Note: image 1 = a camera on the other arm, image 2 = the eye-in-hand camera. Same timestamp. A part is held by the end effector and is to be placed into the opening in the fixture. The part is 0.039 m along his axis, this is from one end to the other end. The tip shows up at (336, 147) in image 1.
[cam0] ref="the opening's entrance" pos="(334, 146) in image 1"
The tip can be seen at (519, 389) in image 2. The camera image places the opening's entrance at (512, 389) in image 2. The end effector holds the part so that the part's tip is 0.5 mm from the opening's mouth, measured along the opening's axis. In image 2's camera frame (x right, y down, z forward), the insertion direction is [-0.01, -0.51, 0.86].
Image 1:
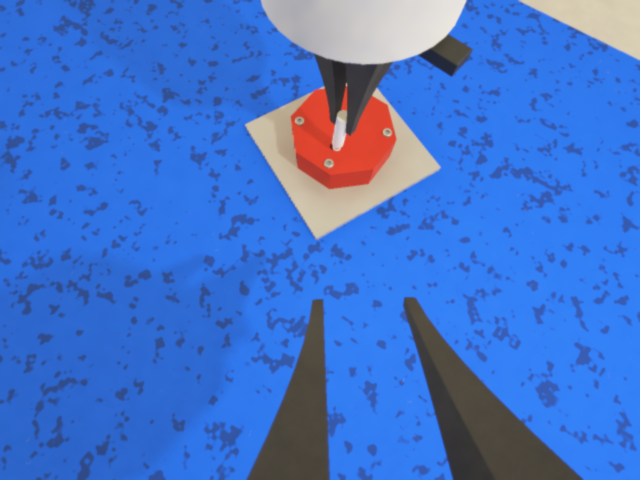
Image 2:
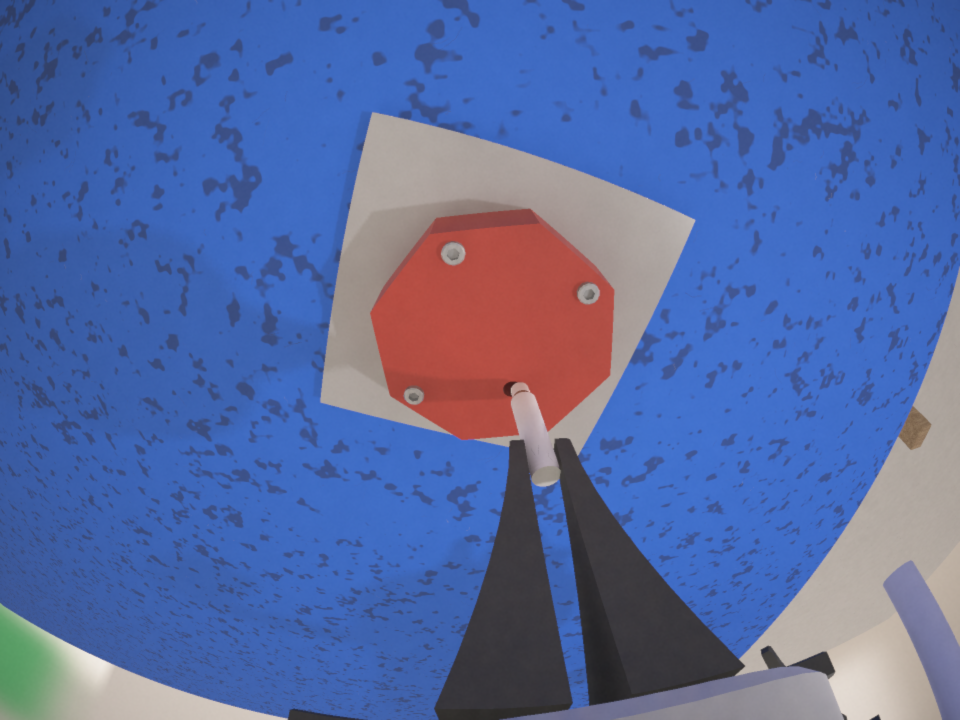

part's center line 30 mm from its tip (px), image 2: (539, 452)

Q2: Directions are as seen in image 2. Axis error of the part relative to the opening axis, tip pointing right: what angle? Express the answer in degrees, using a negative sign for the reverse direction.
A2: -5
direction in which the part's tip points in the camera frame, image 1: [-0.06, 0.20, 0.98]
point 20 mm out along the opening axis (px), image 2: (517, 427)
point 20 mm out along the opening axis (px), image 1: (335, 129)
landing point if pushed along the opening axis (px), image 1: (336, 148)
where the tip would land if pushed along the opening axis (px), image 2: (519, 388)

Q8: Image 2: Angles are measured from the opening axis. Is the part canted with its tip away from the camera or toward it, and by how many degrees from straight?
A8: Tip toward the camera, 3°

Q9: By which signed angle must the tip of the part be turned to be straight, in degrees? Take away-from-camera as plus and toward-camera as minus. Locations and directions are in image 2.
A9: +3°
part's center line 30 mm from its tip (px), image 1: (341, 124)
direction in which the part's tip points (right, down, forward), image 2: [-0.12, -0.54, 0.84]

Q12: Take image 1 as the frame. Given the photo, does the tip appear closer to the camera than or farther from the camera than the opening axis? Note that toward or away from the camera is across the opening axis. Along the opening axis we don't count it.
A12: closer

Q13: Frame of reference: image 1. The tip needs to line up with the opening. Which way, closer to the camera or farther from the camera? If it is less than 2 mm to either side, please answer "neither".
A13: neither

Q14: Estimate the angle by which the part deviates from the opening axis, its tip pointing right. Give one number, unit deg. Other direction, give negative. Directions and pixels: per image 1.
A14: -3

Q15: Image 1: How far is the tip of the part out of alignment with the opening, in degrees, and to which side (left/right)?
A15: 3 degrees, left
